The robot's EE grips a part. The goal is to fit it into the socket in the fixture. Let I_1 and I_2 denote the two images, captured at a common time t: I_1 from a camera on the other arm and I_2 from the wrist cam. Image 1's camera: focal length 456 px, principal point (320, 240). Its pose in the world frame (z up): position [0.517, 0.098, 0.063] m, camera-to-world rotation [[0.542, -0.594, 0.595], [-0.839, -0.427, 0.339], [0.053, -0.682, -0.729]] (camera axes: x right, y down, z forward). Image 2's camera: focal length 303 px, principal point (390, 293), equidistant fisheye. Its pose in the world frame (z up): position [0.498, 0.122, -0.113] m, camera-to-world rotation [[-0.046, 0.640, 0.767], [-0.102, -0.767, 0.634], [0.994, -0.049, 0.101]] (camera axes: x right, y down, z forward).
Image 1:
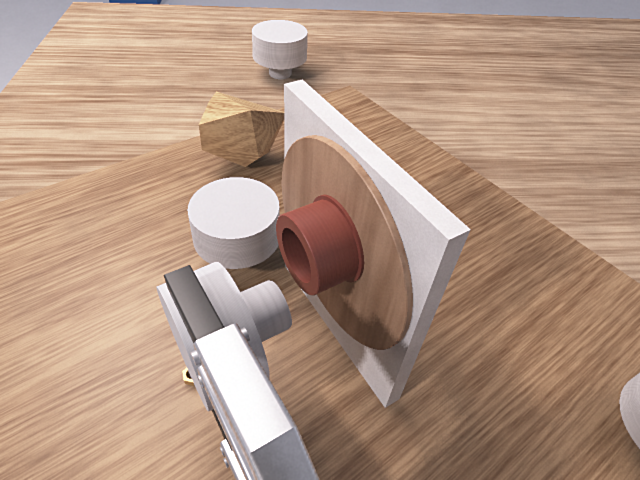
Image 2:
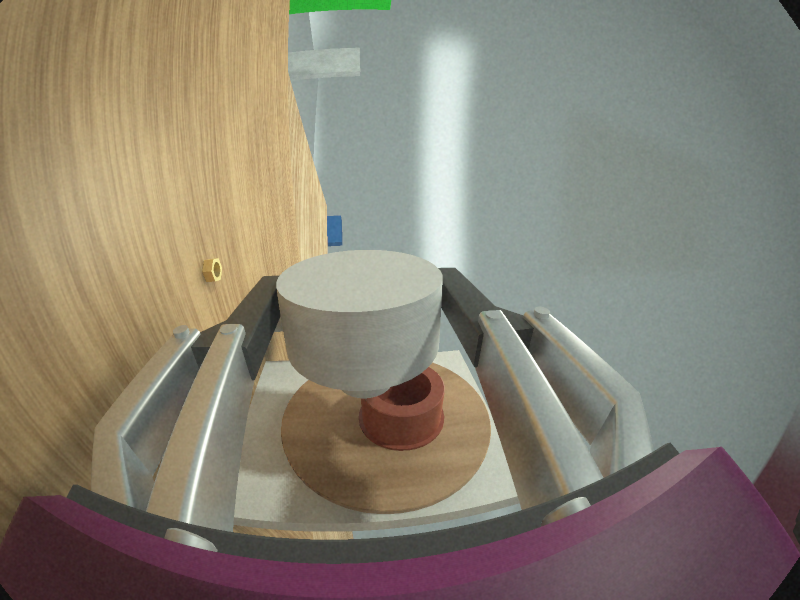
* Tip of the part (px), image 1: (279, 303)
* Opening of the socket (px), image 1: (295, 255)
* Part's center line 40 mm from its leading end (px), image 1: (197, 341)
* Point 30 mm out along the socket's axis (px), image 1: (235, 280)
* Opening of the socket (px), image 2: (402, 385)
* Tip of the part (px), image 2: (365, 379)
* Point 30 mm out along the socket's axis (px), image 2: (403, 331)
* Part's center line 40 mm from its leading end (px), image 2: (359, 291)
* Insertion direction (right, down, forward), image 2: [0.00, 0.91, 0.42]
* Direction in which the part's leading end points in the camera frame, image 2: [0.00, 0.91, 0.42]
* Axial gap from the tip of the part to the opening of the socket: 13.4 mm
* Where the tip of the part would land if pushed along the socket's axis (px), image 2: (366, 401)
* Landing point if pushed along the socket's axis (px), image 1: (304, 292)

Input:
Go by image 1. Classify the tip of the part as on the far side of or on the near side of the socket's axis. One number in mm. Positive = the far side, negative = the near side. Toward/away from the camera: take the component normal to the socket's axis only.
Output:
9.0

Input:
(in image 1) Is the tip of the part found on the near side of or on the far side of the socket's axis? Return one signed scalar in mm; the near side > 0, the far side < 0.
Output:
-9.0

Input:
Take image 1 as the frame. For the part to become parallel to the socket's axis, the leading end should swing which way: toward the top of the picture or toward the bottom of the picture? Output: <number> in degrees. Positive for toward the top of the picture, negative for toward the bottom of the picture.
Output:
0.0
